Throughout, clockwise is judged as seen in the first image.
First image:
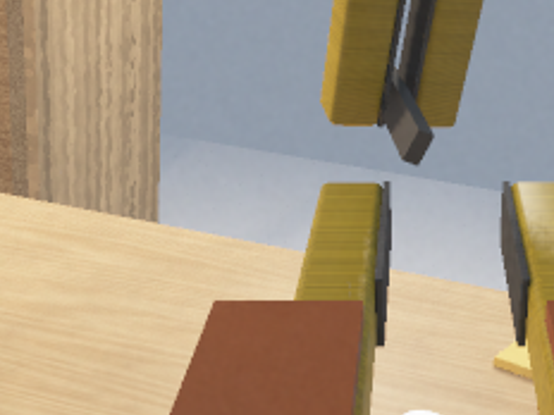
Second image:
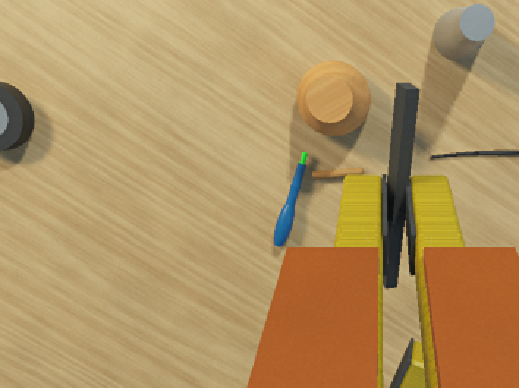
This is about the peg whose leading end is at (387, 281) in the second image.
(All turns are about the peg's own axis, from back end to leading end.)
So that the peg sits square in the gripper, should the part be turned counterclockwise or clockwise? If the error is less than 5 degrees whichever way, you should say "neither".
Counterclockwise
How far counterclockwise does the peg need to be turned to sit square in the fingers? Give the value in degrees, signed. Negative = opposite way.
18
